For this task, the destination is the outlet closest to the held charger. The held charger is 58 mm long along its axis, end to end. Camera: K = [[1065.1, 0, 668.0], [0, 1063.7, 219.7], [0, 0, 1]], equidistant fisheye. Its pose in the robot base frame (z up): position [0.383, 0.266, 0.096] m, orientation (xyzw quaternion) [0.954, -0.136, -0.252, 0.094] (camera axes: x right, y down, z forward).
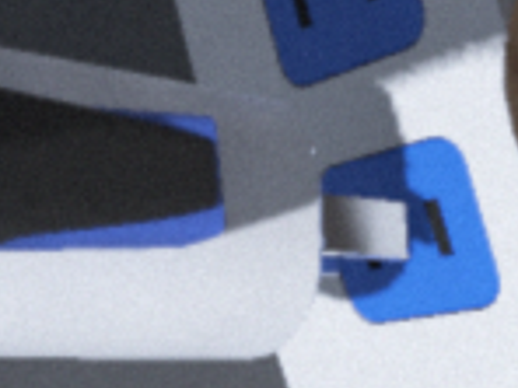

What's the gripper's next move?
Swing the held charger's back end 20° down in the image, pivoting on its tip. Move the held charger 0.08 cm down in the image and 0.09 cm farther from the camera. Then guide it straight in.
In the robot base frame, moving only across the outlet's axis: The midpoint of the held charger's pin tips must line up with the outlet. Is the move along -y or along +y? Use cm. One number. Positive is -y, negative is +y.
0.08
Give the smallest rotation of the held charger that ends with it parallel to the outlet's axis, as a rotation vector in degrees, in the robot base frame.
[20, 2, 0]
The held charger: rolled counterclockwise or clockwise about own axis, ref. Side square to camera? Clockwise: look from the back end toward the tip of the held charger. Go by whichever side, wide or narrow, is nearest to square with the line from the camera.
counterclockwise
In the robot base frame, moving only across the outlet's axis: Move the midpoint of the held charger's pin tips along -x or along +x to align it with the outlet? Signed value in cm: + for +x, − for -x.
-0.08
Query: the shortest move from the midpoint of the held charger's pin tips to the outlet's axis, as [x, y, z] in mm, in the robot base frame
[-0.8, -0.8, 0.0]
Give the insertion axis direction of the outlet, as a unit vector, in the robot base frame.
[0.00, 0.00, -1.00]
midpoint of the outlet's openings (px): (402, 235)
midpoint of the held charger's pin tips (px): (368, 241)
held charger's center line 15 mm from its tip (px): (265, 232)
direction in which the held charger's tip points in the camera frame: [0.57, 0.08, 0.82]
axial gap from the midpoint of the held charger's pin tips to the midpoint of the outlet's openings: 0.66 cm
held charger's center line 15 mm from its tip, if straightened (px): (277, 278)
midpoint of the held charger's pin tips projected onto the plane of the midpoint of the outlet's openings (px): (404, 227)
